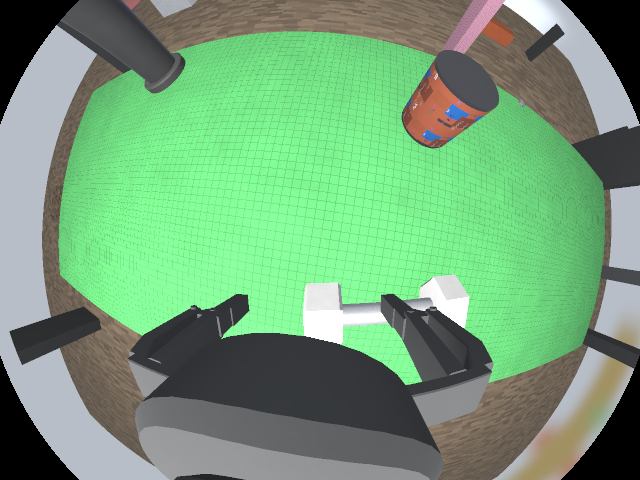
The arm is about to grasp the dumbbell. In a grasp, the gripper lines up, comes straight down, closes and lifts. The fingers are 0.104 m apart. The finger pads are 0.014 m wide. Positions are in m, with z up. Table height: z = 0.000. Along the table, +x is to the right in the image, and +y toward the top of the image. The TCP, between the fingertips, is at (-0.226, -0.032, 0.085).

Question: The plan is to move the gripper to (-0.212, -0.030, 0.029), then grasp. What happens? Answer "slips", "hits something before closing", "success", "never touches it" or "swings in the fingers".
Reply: slips
